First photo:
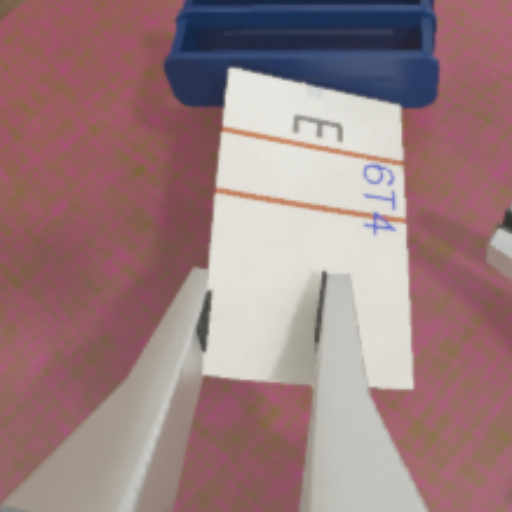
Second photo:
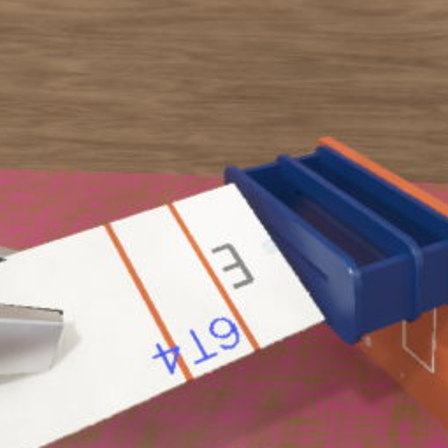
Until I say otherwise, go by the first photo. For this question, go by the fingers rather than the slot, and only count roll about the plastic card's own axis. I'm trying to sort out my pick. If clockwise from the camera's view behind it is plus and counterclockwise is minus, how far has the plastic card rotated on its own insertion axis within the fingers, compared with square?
25°
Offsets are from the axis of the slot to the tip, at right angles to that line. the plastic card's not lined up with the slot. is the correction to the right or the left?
to the left
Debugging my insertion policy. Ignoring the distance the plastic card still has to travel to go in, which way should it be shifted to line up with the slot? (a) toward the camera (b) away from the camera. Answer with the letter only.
b
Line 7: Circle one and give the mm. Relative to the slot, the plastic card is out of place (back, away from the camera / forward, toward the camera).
Forward, toward the camera, 1.4 mm
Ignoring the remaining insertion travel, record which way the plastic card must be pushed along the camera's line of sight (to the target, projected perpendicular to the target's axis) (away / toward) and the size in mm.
Away, 1.4 mm
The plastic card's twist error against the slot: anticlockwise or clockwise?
The twist error is clockwise.
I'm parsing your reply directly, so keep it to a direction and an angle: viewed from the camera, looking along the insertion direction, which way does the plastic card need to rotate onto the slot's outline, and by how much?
counterclockwise 25°
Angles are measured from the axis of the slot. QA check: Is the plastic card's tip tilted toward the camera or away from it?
The tip is tilted 4° toward the camera.
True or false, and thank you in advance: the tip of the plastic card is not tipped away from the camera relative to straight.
True
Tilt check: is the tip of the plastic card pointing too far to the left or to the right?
left
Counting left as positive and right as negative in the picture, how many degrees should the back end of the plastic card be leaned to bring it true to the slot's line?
2°
